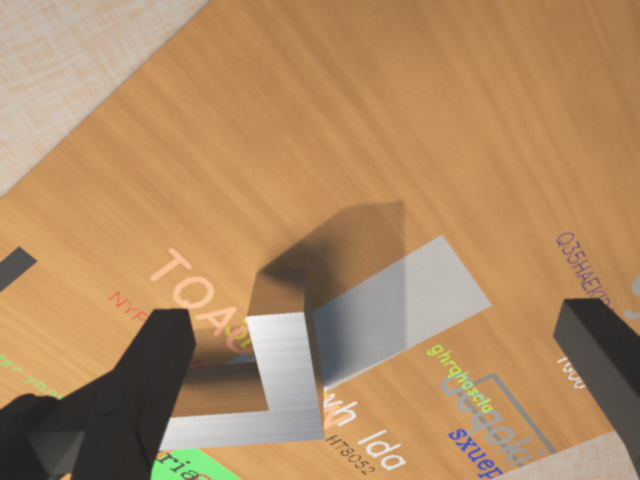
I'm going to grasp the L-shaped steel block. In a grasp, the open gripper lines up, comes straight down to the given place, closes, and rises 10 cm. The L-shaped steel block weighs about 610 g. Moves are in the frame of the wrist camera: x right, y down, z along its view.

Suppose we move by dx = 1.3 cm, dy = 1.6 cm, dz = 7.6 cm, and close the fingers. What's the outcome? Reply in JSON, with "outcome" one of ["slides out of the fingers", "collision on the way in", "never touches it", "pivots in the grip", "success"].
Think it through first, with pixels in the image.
Open fingertips: (278, 329) and (488, 324)
Their height above the table: 1.2 cm
Way in: a finger hits the L-shaped steel block at (274, 370).
Answer: {"outcome": "collision on the way in"}

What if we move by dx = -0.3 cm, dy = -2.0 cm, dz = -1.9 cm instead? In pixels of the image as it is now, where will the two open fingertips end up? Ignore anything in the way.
(146, 241) and (594, 228)
